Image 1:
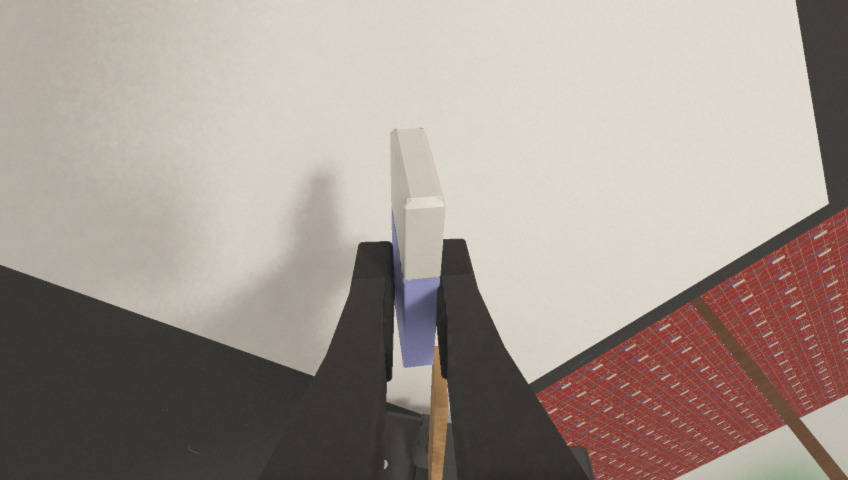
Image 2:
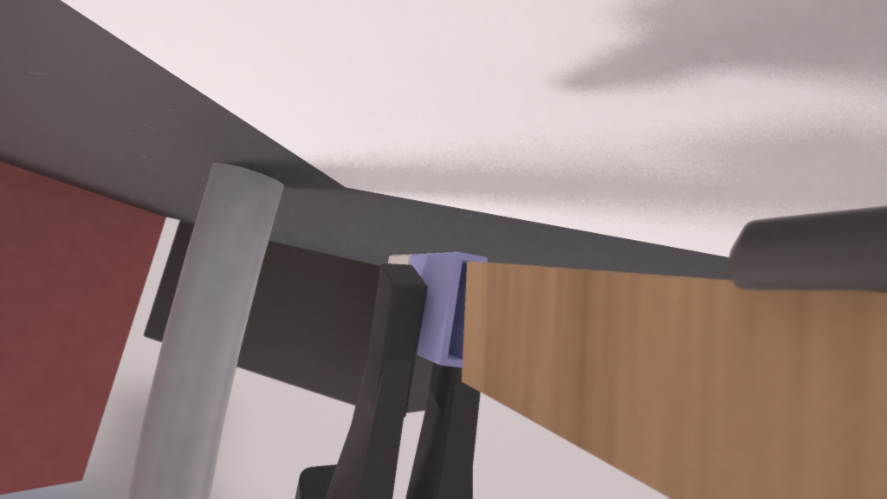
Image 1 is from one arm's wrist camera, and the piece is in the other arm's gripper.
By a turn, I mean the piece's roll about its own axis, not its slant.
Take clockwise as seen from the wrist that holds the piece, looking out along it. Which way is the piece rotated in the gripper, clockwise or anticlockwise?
Clockwise
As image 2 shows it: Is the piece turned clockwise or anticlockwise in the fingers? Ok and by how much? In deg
Clockwise, 9 degrees
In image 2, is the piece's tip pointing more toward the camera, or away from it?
Away
